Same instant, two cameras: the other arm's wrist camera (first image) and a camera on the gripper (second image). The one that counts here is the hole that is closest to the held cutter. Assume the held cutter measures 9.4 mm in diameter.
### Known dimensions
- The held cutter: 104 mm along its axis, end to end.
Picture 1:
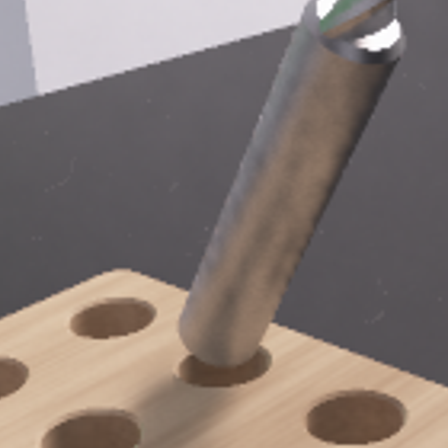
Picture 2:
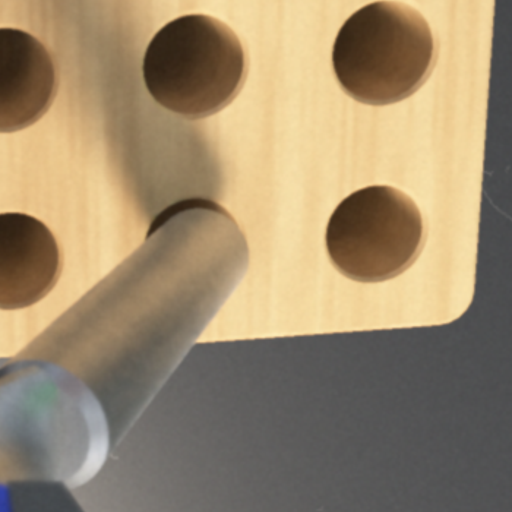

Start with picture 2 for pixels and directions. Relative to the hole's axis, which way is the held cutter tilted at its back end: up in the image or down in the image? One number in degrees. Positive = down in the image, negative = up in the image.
-1.2
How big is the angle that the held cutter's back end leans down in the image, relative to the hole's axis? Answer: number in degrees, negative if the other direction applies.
-1.2
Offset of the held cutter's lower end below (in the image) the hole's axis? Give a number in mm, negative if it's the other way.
-0.7
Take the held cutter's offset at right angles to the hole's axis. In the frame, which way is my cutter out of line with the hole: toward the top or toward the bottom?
top
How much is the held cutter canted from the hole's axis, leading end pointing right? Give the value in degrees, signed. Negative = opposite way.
31.7
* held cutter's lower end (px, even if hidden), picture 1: (216,337)
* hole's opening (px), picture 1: (222,362)
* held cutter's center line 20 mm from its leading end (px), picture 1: (268,220)
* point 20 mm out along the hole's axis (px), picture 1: (208,198)
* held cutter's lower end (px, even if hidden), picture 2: (204,251)
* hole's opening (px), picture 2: (193,246)
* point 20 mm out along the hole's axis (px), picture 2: (266,318)
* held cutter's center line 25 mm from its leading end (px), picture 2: (131,328)
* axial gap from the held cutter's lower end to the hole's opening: 3.6 mm
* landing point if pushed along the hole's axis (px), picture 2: (192,240)
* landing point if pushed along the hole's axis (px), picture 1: (219,365)
